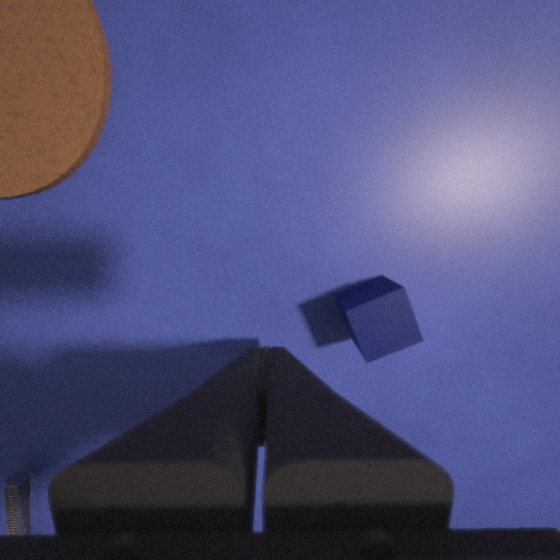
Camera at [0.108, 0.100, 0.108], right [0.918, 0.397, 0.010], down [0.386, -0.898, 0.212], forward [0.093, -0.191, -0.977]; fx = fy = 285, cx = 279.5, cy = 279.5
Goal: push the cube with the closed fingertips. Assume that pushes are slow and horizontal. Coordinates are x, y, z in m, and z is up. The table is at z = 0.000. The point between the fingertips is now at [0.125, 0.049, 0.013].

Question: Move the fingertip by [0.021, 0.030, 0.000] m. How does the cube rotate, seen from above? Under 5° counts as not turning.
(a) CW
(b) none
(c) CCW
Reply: a

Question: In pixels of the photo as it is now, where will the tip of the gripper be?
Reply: [354, 316]

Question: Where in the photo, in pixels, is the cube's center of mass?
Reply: [374, 316]

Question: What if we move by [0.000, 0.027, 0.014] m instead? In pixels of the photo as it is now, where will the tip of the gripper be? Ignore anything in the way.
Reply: [300, 317]
